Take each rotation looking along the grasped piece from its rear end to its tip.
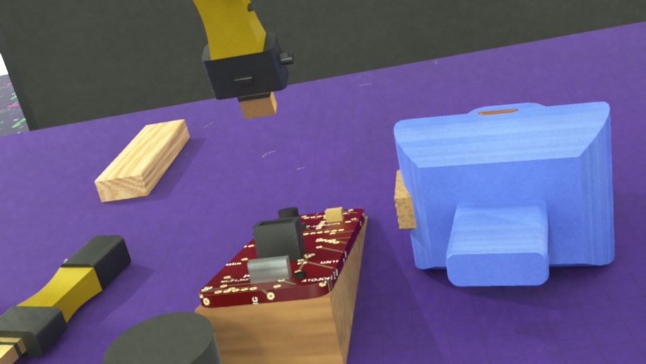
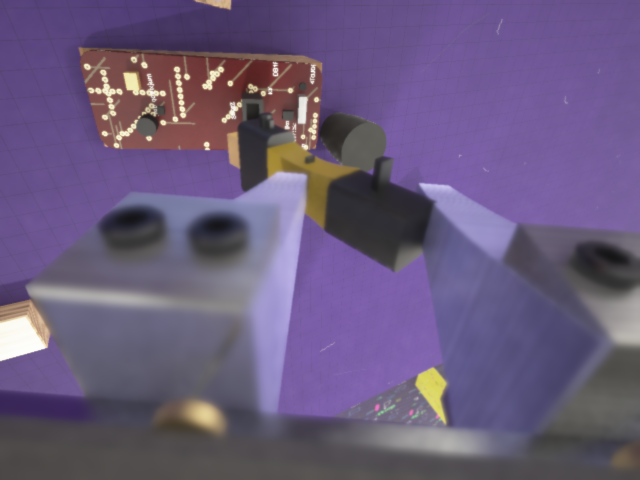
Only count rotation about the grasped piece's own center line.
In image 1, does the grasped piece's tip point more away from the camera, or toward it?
Away

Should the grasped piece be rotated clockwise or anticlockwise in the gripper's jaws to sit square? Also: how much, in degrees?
0°
